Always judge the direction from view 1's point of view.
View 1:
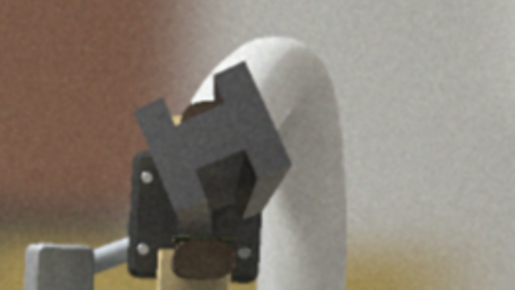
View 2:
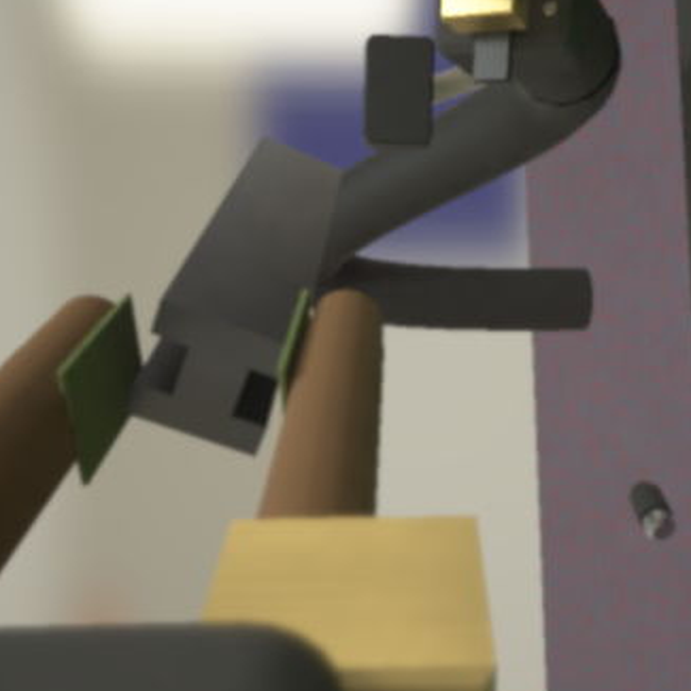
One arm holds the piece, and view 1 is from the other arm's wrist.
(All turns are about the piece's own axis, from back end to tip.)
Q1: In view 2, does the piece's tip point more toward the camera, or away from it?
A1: away
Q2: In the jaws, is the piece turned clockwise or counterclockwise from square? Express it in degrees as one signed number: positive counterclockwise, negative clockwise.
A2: 24
